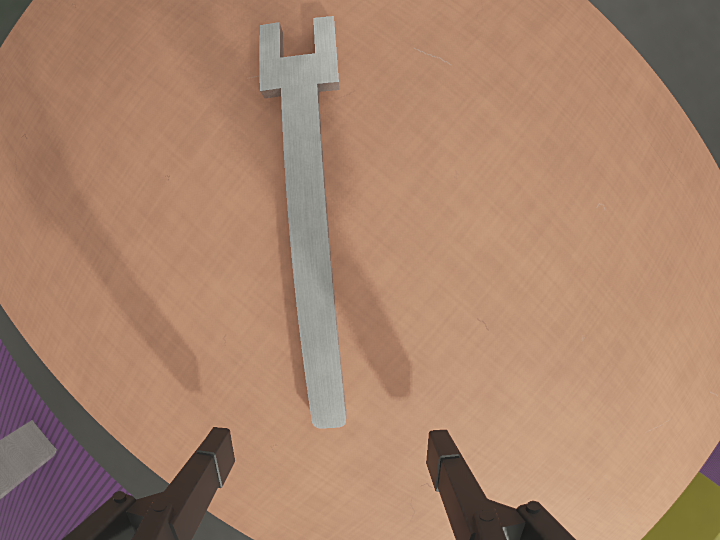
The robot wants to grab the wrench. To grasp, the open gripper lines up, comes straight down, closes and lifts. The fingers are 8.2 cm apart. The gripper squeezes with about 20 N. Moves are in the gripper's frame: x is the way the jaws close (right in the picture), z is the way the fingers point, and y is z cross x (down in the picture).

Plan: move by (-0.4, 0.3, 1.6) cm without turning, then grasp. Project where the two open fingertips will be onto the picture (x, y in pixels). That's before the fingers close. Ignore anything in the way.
(236, 432) and (412, 434)

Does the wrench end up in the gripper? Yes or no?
No

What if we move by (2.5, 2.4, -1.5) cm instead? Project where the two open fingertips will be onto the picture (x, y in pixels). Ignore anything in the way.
(289, 513) and (485, 504)

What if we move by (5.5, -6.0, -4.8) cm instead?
(370, 353) and (641, 332)
